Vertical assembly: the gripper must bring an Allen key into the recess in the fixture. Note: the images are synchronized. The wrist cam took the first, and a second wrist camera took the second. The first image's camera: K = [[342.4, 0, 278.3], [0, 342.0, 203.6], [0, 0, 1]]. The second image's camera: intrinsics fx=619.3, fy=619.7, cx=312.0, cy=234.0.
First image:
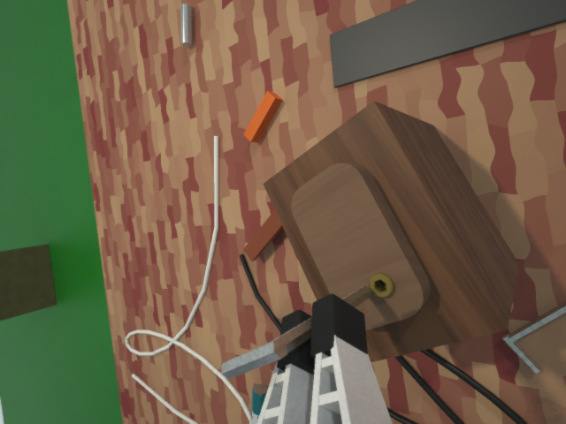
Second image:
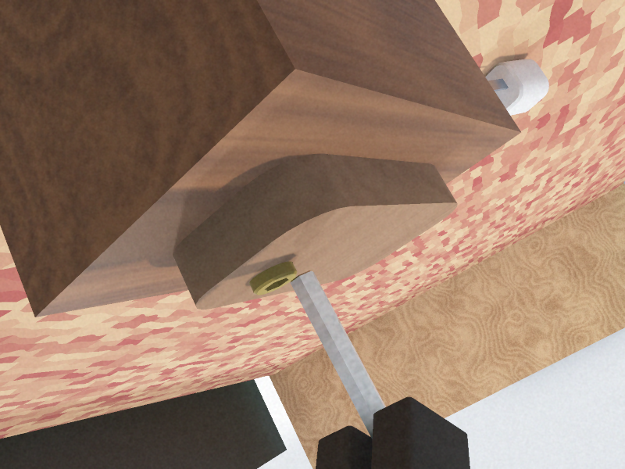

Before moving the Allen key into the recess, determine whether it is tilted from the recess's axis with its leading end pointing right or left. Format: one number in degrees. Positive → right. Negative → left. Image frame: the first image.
+0.8
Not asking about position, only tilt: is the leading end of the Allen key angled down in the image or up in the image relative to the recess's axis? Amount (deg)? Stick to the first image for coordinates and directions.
down, 1.3°
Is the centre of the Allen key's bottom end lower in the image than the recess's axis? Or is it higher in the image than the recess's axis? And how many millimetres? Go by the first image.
lower, 2.7 mm
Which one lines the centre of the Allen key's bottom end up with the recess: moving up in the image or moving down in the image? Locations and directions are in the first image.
up
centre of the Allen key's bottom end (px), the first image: [365, 292]
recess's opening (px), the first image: [380, 286]
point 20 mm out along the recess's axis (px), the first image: [355, 304]
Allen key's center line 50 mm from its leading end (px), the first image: [276, 348]
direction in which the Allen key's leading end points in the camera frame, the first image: [0.61, -0.06, 0.79]
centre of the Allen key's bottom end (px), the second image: [301, 276]
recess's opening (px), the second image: [276, 284]
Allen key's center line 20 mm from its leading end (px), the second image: [360, 387]
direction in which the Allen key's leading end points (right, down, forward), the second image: [-0.47, -0.86, 0.23]
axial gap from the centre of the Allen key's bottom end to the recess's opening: 1.2 mm
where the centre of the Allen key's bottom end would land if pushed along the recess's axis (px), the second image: [298, 269]
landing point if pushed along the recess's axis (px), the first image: [367, 291]
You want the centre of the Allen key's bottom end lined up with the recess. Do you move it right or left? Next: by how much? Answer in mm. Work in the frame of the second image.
left, 4.3 mm
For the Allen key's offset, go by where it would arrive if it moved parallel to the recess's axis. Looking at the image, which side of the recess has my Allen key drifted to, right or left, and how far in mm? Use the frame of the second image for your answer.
Right, 4.3 mm
